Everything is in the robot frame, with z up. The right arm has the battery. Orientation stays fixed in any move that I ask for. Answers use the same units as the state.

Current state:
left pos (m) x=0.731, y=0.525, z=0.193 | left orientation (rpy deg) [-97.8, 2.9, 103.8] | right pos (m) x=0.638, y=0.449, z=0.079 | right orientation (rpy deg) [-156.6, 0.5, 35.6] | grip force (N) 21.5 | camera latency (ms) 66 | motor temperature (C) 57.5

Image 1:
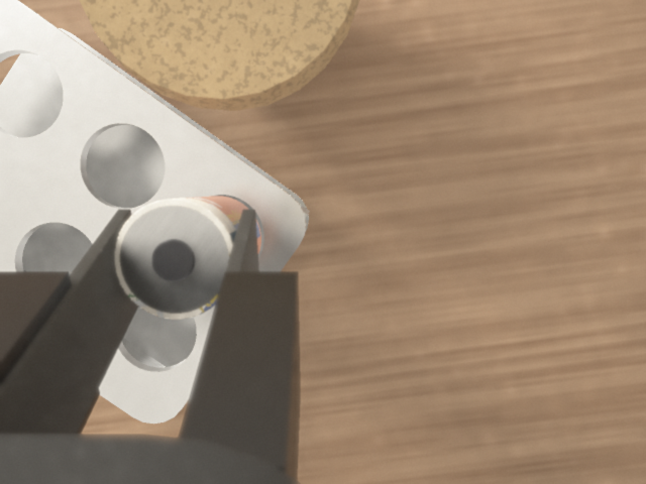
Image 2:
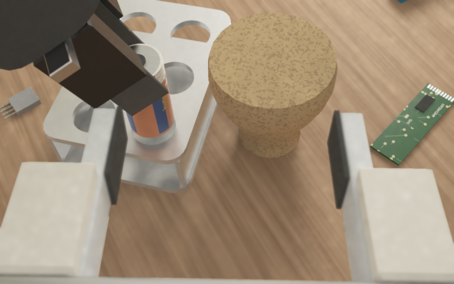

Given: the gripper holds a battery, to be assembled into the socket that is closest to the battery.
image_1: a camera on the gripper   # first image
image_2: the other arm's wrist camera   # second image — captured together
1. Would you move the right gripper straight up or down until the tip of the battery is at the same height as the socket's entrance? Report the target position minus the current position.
x=0.000, y=0.000, z=-0.007
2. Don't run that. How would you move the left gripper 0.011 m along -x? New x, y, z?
x=0.720, y=0.525, z=0.193
